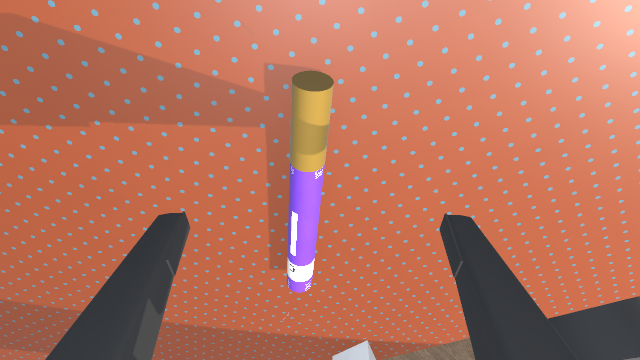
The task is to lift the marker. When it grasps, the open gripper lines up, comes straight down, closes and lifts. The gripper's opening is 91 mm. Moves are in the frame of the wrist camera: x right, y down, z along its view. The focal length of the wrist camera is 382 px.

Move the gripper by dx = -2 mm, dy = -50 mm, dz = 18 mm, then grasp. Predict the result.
It's held firmly, and lifts cleanly.

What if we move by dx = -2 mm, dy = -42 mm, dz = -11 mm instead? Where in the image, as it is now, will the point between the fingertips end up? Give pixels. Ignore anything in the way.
(309, 97)

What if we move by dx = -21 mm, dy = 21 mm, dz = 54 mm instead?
(274, 250)

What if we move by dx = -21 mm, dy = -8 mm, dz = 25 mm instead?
(266, 196)

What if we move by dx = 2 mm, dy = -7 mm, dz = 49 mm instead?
(320, 195)

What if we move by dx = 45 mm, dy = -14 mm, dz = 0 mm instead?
(440, 182)

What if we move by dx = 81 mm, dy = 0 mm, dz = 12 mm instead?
(523, 217)

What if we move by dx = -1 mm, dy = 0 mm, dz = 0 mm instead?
(311, 220)

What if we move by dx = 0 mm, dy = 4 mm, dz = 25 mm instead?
(316, 223)
